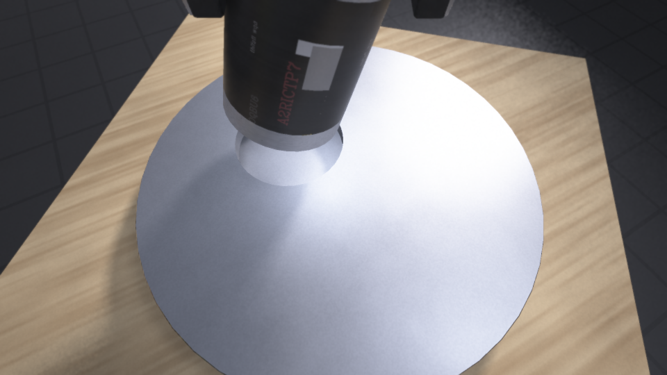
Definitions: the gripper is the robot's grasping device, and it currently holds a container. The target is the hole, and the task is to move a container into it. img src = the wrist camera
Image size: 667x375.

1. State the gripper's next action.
Swing the container's back end 16° to the left and 3° nearer to the camera, pivoting on its bottom. Shift the container 2.3 mm further from the camera. Then push it straight in.
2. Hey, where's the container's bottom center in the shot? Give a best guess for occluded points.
(283, 110)
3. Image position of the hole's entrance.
(289, 139)
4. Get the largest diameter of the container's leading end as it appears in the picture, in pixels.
107 px
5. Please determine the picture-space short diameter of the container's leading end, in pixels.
71 px
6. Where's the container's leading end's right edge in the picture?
(332, 113)
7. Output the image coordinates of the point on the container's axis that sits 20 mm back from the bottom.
(292, 67)
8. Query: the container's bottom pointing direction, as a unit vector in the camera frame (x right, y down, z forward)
[-0.28, 0.56, 0.78]
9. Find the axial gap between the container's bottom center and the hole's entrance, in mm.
21.4 mm
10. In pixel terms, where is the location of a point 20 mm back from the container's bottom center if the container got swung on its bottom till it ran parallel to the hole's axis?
(276, 70)
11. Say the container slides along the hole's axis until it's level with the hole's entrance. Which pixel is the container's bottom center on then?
(289, 143)
